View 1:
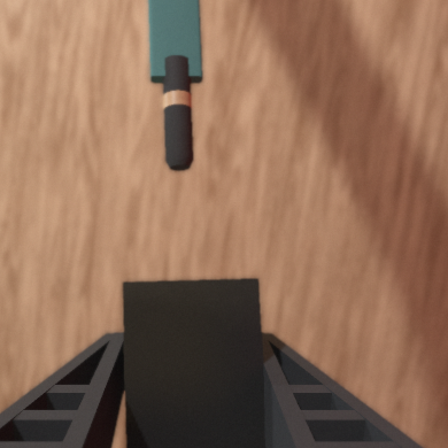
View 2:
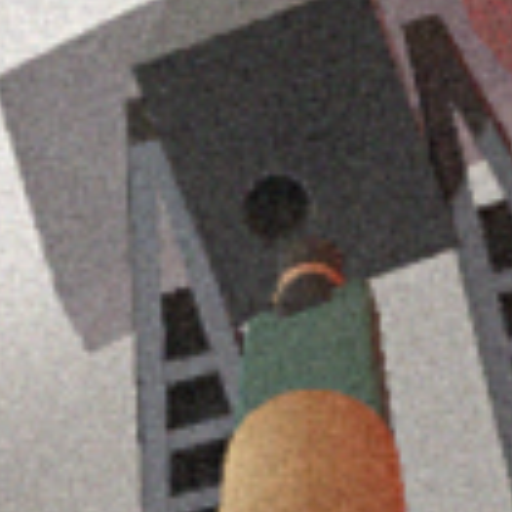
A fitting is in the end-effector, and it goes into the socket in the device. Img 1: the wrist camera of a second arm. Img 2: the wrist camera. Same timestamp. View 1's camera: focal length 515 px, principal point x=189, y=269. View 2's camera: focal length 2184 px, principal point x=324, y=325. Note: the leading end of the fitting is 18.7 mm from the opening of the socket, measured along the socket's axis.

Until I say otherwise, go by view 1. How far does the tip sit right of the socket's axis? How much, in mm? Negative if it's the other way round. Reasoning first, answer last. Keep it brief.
Tip at x=179, y=168, socket at x=168, y=285
Gap along the axis ≈ 18.7 mm
Pushed straight in, it lands at x=184, y=284
Its miss has a component of 15.5 px right
Scale that way ≈ 6.42 px/mm
Offset = 15.5 / 6.42 = 2.4 mm
Answer: 2.4
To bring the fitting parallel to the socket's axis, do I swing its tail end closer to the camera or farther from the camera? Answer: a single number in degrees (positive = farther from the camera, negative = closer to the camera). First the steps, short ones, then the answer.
Tip at x=179, y=168
20 mm back along its center line: x=175, y=50
If it were straight, that would be at x=175, y=50
The difference has a component of 0.0 px farther from the camera
At about 3.33 px/mm, that's 0.0 / 3.33 = 0.0 mm
Its tail end leans asin(0.0 / 20) = 0° that way
Answer: 0
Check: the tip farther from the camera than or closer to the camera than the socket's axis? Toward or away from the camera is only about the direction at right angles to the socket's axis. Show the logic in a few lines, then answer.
View 1: tip at x=179, y=168, socket at x=168, y=285
View 2: tip at x=311, y=263, socket at x=278, y=207
Let g be the gap along the axis, d the offset away from view 1's camera, and s the offset to the right in view 1
s ≈ 2.4 mm
In view 1 it looks 18.7 mm out along the axis: 1.0 g - 0.09 d = 18.7
In view 2 it looks 3.9 mm out along the axis: 0.21 g - 0.92 d - 0.33 s = 3.9
Solving: g = 18.6 mm, d = -0.8 mm
Answer: closer
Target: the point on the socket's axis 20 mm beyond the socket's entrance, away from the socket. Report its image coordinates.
x=164, y=162
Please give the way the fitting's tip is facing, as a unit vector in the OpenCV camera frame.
[0.04, 0.99, -0.12]
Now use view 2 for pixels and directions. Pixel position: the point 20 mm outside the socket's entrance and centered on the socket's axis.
x=275, y=266
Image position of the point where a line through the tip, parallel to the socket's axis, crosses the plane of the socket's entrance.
x=310, y=208
